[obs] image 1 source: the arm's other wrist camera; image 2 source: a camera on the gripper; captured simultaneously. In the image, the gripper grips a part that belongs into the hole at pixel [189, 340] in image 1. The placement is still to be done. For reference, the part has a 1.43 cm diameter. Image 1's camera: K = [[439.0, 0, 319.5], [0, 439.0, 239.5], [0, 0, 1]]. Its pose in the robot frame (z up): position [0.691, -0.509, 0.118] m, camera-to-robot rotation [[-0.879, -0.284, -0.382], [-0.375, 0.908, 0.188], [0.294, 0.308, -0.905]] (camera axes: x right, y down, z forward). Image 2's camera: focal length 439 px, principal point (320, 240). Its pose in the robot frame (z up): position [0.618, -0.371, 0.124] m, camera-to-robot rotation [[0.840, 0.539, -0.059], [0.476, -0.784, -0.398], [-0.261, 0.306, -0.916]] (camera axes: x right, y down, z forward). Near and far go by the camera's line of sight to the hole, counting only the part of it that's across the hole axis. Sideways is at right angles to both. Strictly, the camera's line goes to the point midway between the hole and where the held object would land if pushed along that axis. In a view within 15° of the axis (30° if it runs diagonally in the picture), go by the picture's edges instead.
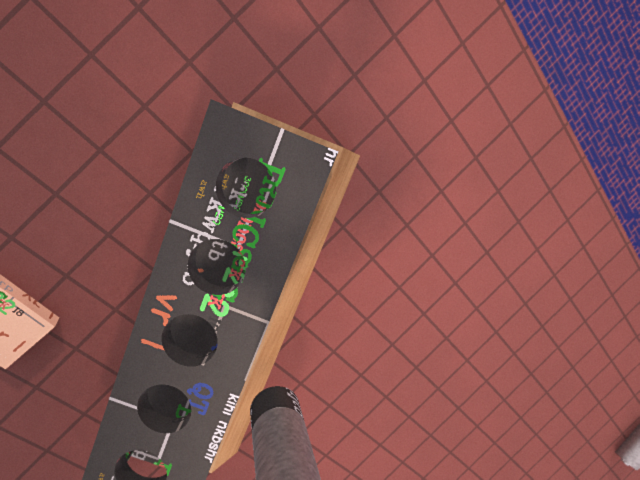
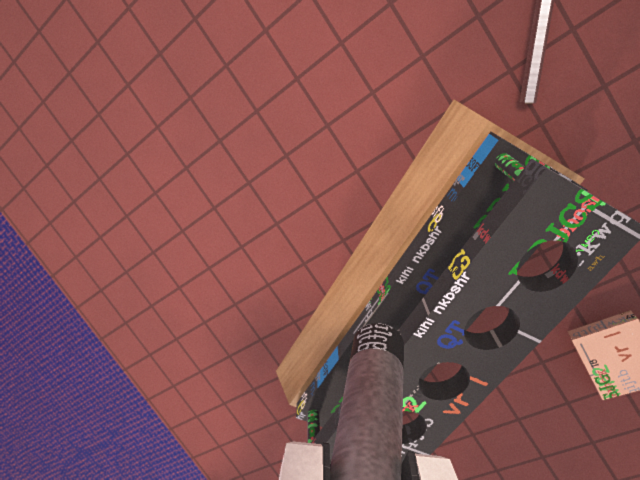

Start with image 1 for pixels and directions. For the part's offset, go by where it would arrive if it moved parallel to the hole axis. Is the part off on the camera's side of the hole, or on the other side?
the other side
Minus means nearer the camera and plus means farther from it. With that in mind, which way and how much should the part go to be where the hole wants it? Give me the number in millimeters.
-7.3 mm
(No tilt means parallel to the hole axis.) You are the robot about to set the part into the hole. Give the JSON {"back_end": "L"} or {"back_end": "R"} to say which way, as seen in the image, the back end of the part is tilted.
{"back_end": "R"}
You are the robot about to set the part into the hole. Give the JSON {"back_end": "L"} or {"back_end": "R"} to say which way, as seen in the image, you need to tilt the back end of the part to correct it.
{"back_end": "L"}
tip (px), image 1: (274, 407)
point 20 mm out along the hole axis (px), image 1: (165, 374)
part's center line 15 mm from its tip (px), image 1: (280, 441)
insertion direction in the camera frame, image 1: [0.01, -0.20, 0.98]
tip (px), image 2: (378, 343)
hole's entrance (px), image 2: (444, 381)
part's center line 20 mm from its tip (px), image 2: (373, 395)
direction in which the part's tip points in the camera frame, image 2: [0.18, -0.43, 0.88]
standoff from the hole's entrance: 5.4 mm
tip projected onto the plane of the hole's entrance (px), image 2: (375, 330)
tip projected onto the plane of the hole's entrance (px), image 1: (276, 397)
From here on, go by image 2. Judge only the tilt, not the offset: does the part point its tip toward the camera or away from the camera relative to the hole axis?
away
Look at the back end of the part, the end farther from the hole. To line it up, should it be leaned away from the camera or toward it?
Away
